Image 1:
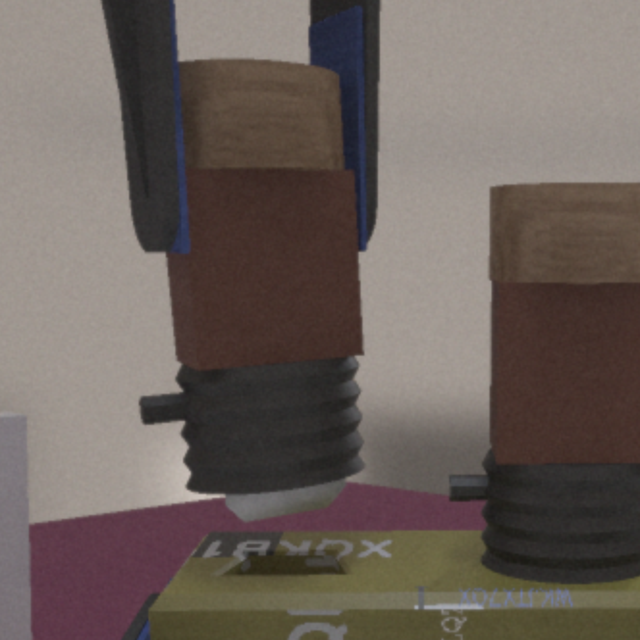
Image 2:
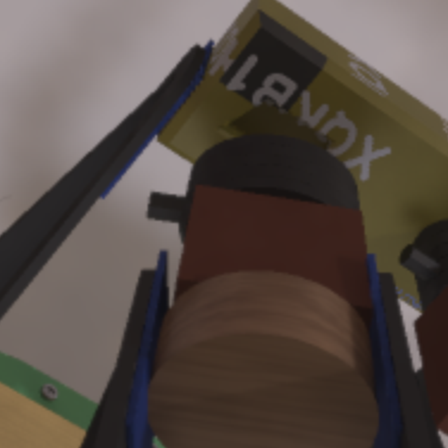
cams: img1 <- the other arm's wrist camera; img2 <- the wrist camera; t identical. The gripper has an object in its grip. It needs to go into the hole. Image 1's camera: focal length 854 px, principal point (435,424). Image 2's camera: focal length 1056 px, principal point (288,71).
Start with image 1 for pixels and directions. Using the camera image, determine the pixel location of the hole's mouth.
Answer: (287,562)
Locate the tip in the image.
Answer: (281,510)
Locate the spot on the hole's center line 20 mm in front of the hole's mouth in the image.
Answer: (282,453)
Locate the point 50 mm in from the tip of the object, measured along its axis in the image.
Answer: (258,213)
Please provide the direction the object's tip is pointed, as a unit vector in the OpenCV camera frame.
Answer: [0.04, 0.98, 0.19]
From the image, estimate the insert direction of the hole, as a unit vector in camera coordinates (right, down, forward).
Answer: [0.00, 0.98, 0.21]
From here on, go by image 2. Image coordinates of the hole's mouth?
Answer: (283,141)
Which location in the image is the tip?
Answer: (274,175)
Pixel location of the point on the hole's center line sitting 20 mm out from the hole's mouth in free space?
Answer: (284,188)
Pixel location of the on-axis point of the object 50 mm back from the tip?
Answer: (267,321)
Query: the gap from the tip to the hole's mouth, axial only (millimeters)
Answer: 10.6 mm
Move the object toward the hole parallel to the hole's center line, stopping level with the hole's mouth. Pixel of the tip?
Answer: (274,150)
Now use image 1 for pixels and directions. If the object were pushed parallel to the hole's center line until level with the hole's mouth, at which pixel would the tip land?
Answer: (283,567)
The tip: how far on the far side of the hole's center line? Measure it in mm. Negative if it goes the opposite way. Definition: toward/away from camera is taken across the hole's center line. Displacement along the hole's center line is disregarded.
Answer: -2.6
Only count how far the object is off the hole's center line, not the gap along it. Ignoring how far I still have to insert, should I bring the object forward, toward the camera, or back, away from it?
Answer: I should bring it back.
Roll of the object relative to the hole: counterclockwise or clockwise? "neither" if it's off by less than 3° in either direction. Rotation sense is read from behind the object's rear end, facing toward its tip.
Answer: counterclockwise
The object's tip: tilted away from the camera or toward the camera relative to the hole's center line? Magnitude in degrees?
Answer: toward, 1°
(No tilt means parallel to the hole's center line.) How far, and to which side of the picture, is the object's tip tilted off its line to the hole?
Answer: 2° to the right
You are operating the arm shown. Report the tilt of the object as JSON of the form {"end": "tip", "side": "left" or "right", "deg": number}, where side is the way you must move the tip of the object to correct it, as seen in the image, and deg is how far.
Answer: {"end": "tip", "side": "left", "deg": 2}
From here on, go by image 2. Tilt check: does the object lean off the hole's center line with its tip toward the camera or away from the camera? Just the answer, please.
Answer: away
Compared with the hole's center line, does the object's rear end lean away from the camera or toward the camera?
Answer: toward
